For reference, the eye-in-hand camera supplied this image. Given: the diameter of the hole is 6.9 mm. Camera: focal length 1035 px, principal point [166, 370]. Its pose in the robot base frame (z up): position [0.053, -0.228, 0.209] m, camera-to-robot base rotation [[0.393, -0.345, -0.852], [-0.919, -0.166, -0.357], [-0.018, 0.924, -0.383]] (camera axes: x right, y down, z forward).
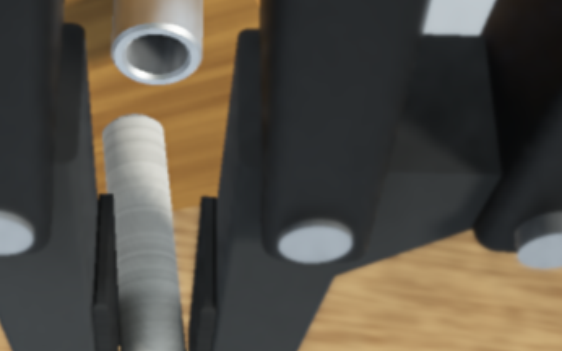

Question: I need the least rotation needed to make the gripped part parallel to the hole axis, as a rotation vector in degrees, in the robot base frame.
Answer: [-7, 0, 0]

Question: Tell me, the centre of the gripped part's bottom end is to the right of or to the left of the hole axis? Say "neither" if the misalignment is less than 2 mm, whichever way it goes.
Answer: Left

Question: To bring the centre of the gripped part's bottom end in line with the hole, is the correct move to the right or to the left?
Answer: Right

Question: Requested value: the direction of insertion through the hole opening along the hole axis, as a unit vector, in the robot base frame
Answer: [0.00, 0.00, -1.00]

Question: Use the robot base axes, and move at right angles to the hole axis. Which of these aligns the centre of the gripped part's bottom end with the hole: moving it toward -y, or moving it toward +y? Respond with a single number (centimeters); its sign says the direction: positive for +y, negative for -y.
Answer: -0.25

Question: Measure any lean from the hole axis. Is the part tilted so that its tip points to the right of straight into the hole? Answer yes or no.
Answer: no

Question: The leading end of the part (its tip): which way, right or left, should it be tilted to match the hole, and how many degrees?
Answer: Right, 6°

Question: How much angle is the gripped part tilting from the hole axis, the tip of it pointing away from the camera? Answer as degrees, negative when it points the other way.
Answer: -2

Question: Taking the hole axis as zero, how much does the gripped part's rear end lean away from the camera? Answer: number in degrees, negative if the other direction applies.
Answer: 2

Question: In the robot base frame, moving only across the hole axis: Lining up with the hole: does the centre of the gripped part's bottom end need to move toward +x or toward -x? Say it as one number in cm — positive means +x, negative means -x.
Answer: 0.02

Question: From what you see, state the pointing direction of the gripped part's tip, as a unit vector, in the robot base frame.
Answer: [0.00, 0.12, -0.99]

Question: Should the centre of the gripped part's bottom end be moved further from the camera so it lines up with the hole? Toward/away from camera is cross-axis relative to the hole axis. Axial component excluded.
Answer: Yes

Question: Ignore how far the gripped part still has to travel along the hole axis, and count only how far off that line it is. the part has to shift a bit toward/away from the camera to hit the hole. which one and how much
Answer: away, 0.7 mm
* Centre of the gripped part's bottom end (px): [132, 127]
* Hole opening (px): [156, 57]
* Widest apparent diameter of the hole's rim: 62 px
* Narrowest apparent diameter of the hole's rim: 41 px
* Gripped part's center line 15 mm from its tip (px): [144, 253]
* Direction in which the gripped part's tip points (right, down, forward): [-0.09, -0.94, 0.34]
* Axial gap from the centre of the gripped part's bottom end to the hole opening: 1.00 cm
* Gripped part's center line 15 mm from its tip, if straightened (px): [127, 250]
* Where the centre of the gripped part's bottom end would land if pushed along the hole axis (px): [134, 52]
